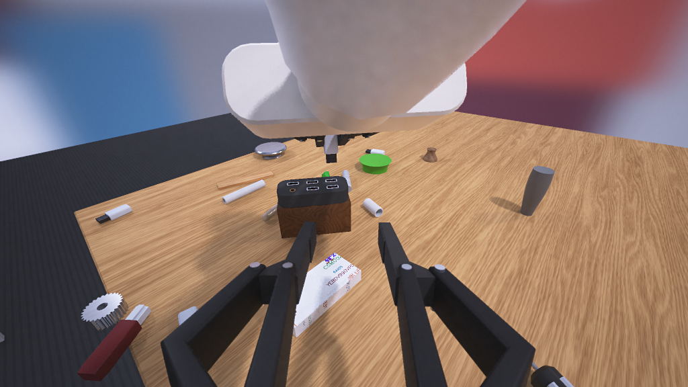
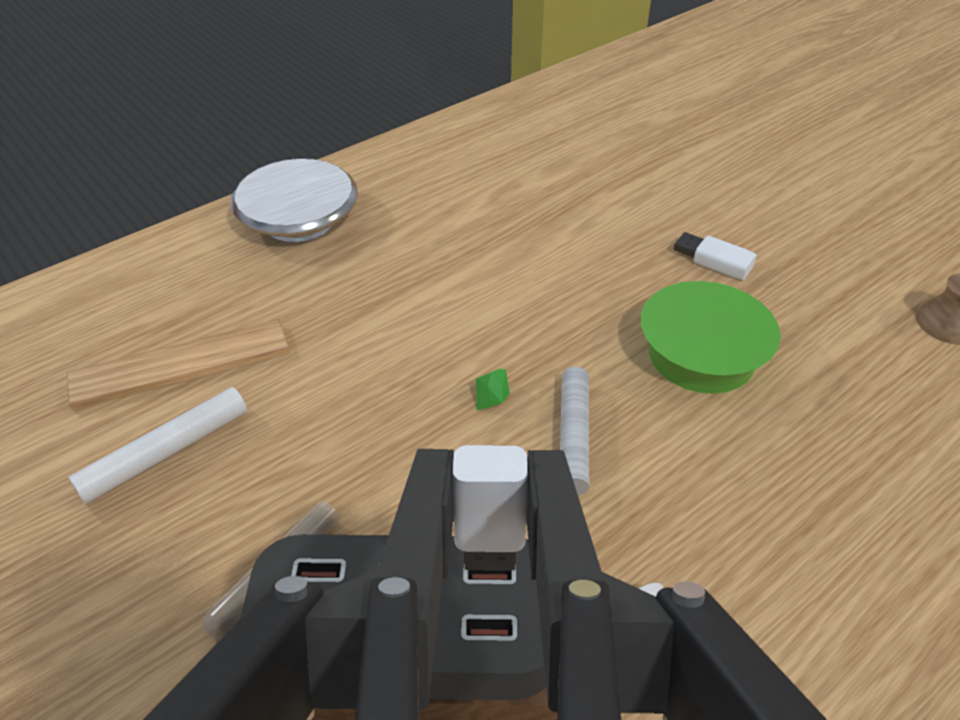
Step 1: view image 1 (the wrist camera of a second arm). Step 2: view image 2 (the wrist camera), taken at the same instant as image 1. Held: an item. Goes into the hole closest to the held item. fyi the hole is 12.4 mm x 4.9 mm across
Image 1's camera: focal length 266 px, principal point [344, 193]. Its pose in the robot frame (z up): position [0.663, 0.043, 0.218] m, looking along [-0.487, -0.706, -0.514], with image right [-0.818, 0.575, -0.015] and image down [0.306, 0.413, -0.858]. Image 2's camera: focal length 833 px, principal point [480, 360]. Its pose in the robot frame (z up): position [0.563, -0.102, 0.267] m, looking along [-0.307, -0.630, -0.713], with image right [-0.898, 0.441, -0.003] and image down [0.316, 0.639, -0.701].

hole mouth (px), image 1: [332, 186]
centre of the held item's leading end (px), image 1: [331, 162]
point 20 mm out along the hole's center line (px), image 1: [331, 171]
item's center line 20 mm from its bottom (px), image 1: [330, 145]
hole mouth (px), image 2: [489, 627]
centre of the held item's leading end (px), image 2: [490, 562]
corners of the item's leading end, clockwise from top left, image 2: [464, 553], [515, 554], [515, 571], [464, 570]
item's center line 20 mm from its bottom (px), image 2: [490, 514]
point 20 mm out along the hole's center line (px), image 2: [489, 589]
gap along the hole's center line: 32 mm
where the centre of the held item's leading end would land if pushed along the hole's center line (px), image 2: [489, 626]
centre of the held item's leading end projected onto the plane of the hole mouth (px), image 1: [332, 186]
